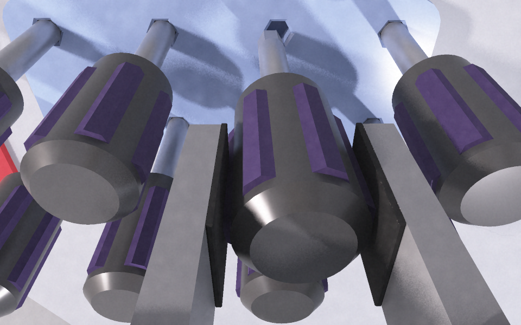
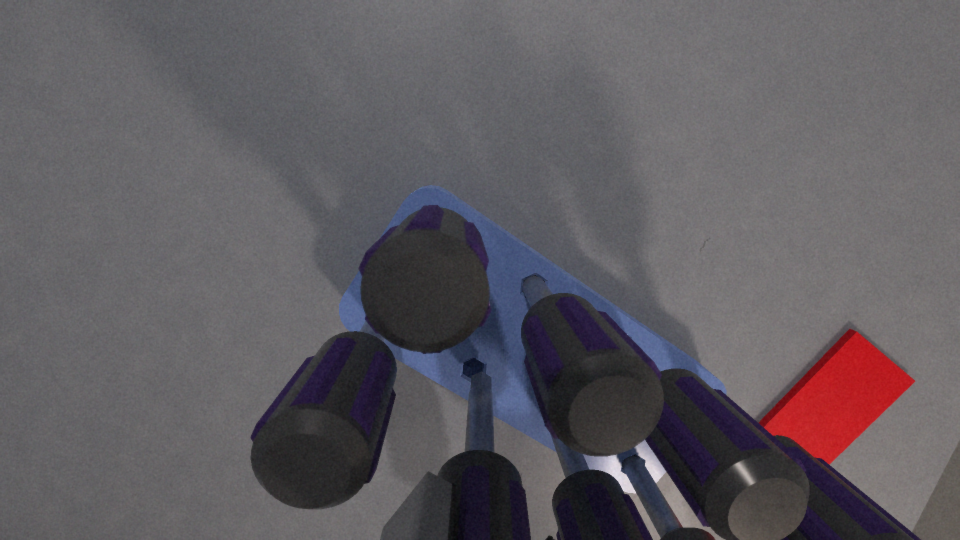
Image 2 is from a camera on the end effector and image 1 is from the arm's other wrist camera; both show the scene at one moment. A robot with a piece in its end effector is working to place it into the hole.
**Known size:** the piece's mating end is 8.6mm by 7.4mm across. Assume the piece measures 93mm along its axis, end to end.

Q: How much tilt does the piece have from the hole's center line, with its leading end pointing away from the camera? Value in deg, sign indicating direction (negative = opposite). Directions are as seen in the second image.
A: -1

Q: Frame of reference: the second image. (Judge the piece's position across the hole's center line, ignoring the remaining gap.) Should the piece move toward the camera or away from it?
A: toward

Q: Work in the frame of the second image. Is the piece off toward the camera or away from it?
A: away

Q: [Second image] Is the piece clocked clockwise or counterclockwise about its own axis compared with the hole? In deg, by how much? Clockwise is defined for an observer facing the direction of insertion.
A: 0°

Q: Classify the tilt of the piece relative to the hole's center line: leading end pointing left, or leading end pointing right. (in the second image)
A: Right

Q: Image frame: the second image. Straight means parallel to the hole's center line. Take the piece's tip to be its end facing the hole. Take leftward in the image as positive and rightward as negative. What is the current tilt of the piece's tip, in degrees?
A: -4°
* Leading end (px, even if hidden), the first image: (269, 40)
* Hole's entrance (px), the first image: (278, 33)
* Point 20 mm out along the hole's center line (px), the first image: (280, 57)
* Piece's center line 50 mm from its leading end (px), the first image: (281, 112)
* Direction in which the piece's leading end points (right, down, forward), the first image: [-0.04, -0.60, 0.80]
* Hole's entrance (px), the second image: (473, 369)
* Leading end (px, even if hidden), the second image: (480, 380)
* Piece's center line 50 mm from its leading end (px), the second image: (478, 479)
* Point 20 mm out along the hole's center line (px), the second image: (475, 397)
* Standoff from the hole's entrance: 5.9 mm
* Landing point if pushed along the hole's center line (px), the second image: (480, 373)
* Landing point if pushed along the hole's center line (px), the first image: (269, 34)

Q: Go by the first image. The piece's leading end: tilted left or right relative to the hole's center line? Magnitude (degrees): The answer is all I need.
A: Left, 3°

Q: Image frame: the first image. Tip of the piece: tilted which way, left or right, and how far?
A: 3° to the left

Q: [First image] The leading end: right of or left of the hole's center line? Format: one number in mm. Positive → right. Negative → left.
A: -3.0

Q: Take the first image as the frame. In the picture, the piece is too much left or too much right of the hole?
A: Too much left
